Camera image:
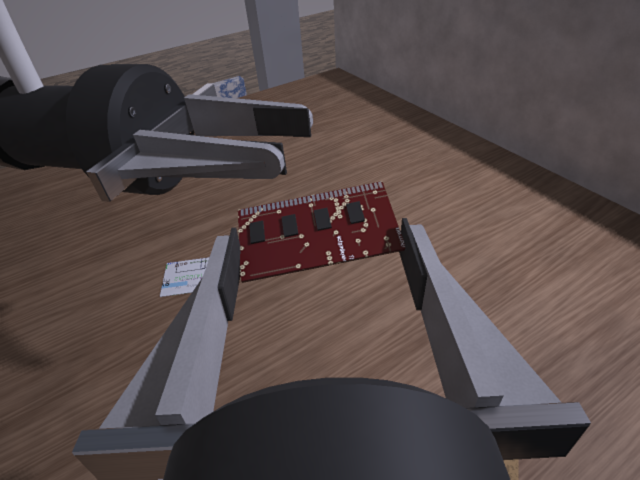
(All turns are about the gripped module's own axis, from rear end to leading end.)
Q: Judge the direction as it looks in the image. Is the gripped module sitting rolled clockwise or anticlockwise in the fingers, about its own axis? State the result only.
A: Anticlockwise

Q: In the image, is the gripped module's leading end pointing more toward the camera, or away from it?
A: Away
